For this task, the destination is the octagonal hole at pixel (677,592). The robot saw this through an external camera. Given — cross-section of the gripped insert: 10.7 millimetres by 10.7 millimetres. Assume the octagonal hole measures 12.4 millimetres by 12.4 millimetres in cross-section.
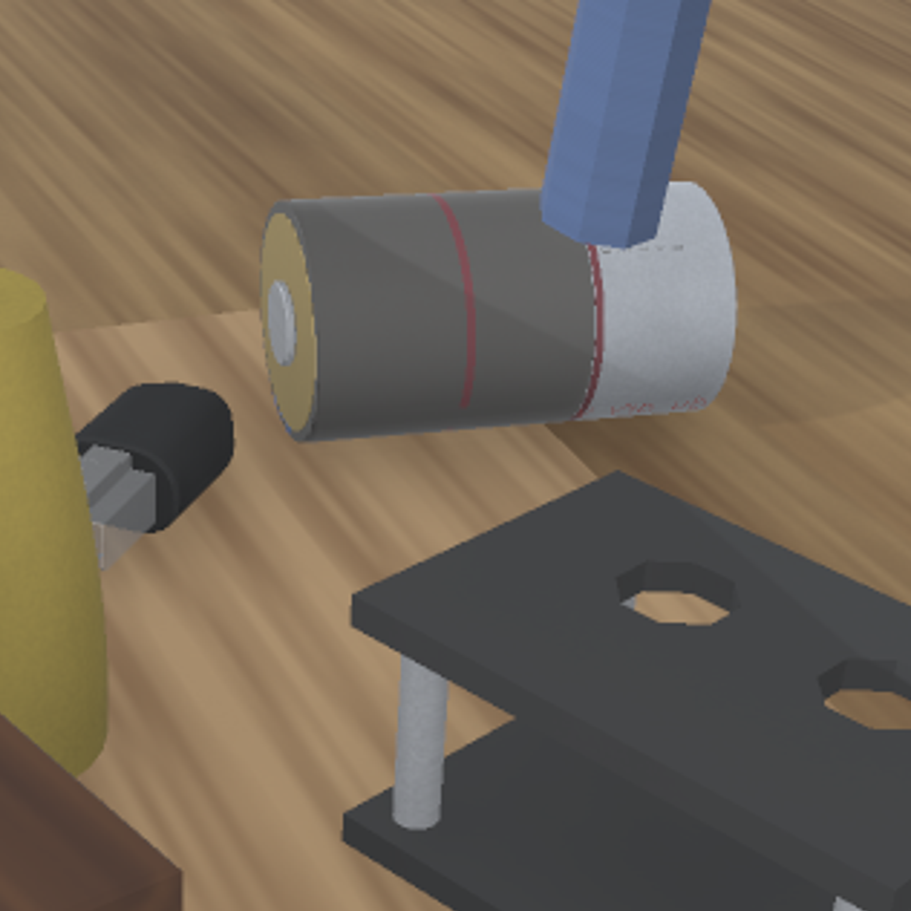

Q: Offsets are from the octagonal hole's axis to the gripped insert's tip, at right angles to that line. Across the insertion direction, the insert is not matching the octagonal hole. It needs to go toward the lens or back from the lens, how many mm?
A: Toward the lens, 1.7 mm.
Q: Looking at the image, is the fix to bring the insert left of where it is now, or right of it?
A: The fix is to bring it right.
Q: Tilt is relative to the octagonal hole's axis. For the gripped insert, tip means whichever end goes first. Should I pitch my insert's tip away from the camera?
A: No.
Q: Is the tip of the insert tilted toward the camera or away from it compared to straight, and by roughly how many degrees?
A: Away from the camera, 5.0°
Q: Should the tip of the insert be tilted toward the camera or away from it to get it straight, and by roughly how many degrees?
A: Toward the camera, 5.0°
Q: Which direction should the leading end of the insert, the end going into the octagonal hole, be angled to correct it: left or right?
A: right
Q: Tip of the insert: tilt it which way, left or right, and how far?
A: 6.1° to the right
